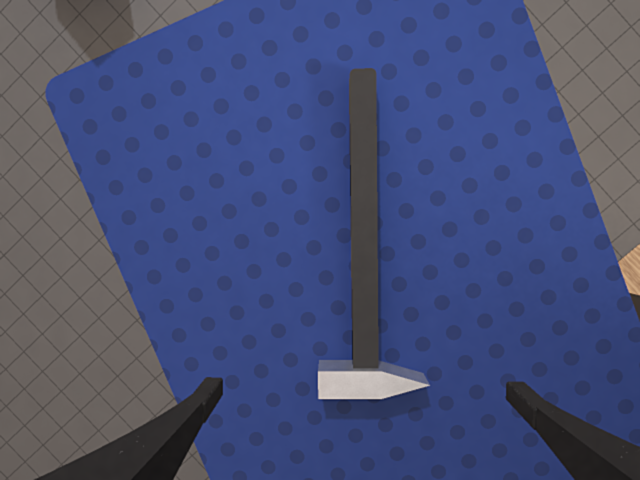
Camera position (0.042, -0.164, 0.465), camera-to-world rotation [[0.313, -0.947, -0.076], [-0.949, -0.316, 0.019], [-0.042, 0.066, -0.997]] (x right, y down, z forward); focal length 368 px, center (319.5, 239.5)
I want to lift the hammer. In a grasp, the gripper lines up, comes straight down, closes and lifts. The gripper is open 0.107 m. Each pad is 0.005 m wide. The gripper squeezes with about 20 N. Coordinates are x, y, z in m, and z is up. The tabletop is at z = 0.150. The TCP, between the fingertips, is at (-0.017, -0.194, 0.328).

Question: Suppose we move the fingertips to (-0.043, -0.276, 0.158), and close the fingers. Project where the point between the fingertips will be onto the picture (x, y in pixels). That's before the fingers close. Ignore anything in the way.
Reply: (429, 353)

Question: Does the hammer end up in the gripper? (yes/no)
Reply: no
